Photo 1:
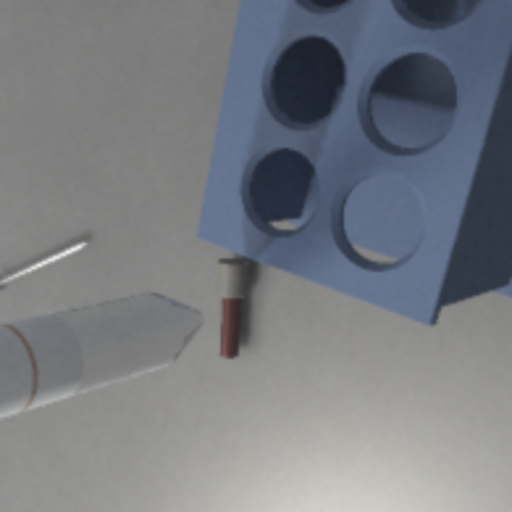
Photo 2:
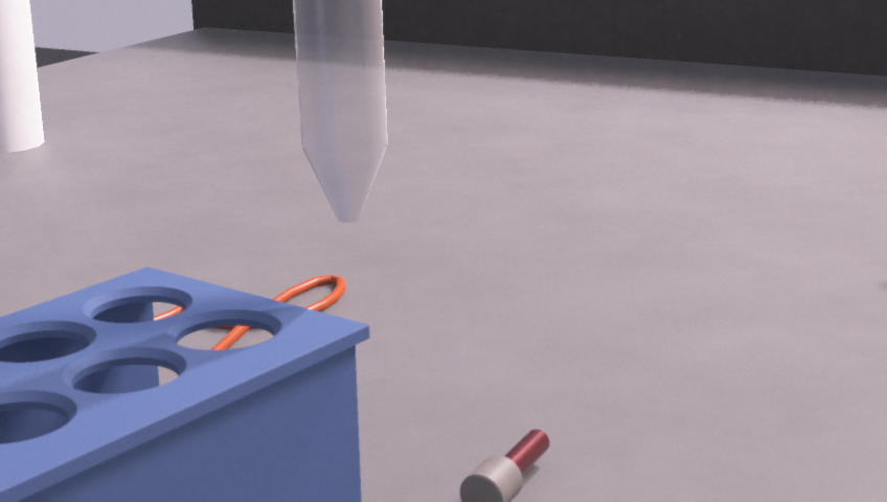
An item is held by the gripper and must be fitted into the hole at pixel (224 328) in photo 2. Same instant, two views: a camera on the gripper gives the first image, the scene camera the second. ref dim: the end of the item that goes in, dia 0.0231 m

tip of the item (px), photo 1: (196, 318)
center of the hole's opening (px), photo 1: (279, 190)
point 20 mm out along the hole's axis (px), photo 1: (240, 194)
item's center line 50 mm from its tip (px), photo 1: (84, 348)
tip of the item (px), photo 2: (348, 219)
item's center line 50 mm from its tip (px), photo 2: (339, 37)
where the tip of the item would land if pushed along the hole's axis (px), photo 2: (351, 289)
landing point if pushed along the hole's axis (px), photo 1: (235, 308)
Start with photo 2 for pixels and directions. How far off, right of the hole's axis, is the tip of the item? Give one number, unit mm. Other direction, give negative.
34.2
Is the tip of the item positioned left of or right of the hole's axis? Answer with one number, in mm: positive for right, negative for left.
34.2
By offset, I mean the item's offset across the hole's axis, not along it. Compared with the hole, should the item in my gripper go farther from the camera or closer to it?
It should go closer to the camera.
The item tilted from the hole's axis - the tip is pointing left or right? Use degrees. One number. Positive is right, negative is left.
1
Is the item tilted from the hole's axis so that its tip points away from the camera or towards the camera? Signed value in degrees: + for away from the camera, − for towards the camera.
-1
